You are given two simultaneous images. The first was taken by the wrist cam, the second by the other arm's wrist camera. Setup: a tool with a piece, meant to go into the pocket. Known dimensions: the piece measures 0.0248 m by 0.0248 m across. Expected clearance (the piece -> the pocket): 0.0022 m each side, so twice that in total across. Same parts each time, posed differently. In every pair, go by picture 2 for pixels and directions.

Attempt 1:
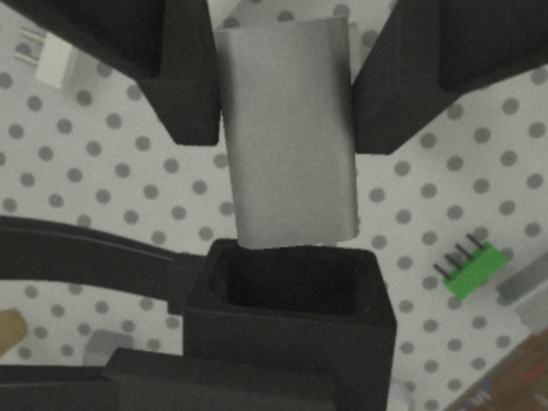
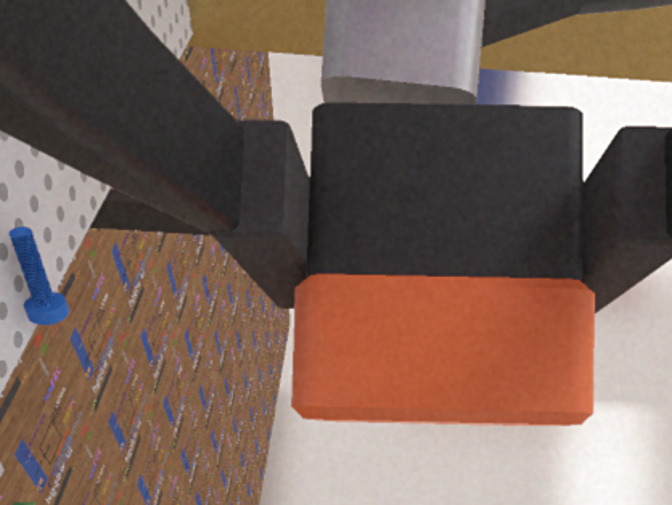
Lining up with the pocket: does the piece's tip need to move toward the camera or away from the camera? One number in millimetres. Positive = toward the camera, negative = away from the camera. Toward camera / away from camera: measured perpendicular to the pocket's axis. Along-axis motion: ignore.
0
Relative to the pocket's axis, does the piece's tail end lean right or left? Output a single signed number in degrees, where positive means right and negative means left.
3
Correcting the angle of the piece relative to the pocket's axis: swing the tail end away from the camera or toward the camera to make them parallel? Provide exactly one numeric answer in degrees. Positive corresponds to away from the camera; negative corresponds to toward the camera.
9
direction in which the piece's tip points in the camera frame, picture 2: [-0.08, 0.99, 0.08]
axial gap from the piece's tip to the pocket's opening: 9 mm

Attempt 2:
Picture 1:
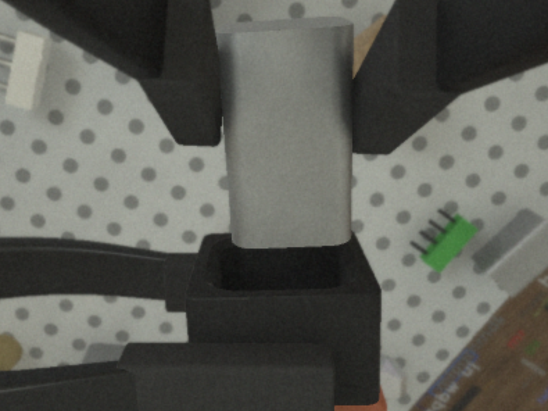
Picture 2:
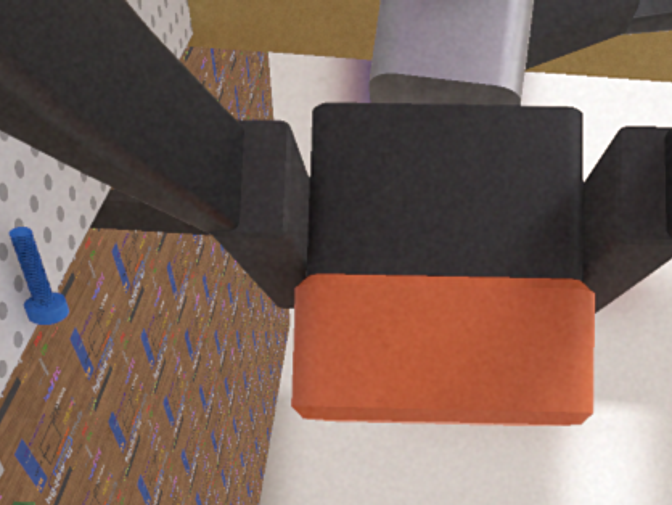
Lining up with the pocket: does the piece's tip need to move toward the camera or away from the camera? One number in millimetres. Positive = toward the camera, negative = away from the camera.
2
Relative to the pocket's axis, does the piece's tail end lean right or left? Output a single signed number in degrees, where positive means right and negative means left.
6
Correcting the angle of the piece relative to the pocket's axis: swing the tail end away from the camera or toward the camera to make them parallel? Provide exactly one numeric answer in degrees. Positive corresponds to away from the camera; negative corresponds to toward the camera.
0
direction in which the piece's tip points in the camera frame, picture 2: [-0.13, 0.99, -0.06]
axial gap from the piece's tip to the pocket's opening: 9 mm
